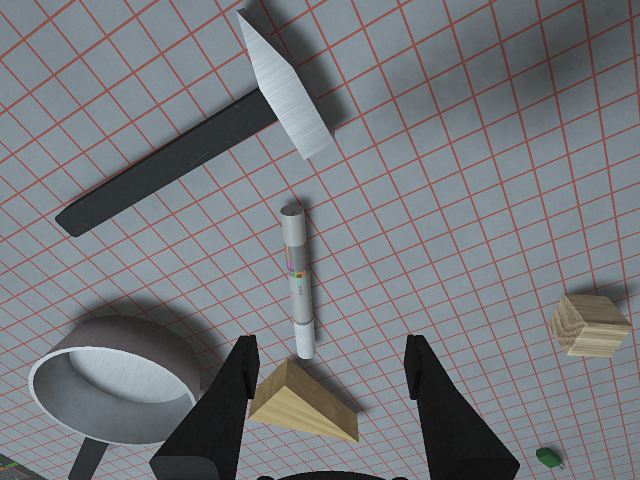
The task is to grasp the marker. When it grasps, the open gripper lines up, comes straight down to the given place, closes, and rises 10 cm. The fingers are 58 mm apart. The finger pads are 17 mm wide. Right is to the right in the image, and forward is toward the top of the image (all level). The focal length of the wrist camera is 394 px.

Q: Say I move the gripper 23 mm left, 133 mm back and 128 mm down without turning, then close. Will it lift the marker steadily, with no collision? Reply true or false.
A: true

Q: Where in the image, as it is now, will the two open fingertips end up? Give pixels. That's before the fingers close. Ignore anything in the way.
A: (267, 336) and (334, 336)

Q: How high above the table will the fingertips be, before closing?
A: 4 mm
